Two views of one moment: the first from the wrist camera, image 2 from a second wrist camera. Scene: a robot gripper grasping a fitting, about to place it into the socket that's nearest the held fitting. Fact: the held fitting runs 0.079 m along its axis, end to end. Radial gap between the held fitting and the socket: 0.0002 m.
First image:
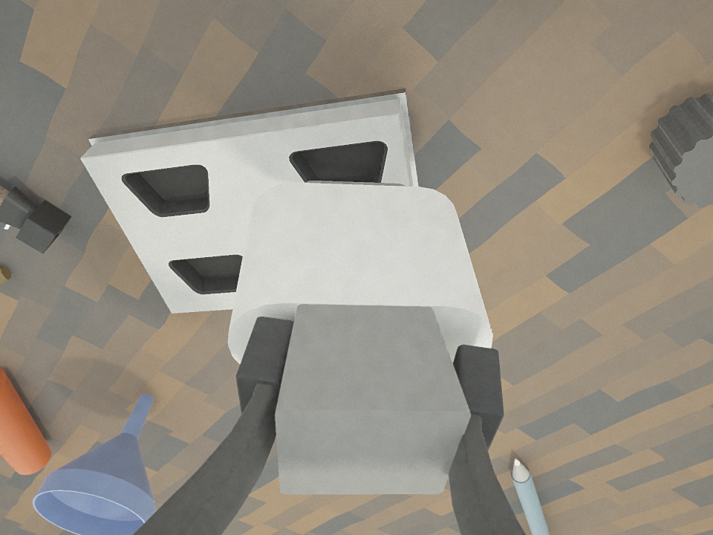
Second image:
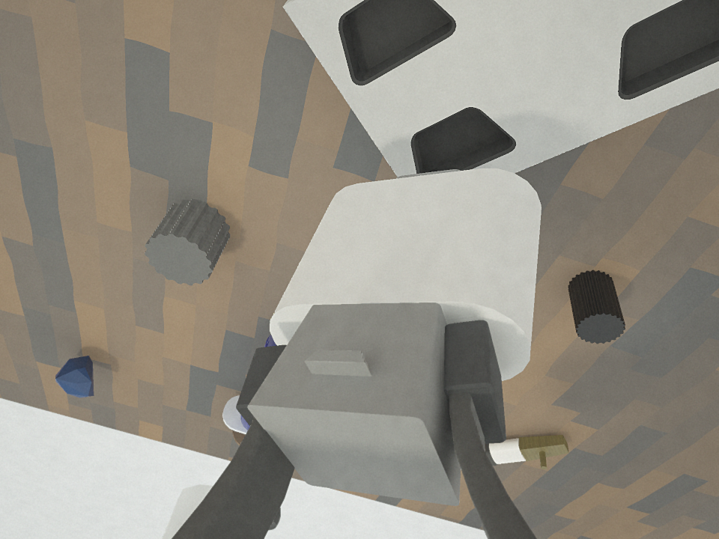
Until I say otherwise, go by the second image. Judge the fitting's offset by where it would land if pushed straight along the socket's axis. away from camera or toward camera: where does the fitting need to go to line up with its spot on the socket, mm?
toward camera, 3.9 mm
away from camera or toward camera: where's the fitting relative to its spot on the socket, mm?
away from camera, 3.9 mm
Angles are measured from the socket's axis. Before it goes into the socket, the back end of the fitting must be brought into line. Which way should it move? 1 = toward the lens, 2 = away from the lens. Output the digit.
1
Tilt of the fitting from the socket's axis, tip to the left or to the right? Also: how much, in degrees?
Right, 7°
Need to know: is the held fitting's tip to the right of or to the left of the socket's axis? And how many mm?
Left, 5.2 mm
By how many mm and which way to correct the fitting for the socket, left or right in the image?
5.2 mm right
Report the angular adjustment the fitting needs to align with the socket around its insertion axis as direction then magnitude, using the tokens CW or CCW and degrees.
CCW 15
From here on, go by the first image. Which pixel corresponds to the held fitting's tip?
(353, 205)
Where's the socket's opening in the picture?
(341, 172)
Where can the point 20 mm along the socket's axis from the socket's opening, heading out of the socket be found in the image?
(333, 207)
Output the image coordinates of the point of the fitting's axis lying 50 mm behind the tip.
(361, 335)
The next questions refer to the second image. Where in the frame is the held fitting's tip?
(434, 196)
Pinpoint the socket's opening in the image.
(455, 146)
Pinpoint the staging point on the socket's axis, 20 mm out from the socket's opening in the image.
(453, 183)
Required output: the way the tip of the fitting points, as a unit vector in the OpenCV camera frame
[0.28, -0.69, 0.67]
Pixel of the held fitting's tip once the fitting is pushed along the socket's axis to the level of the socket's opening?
(437, 157)
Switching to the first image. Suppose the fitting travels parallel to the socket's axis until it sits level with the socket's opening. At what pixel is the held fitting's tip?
(360, 168)
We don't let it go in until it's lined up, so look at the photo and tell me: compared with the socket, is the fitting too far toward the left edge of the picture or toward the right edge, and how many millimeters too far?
Toward the right edge, 5.7 mm
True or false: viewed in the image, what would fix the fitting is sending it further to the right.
False
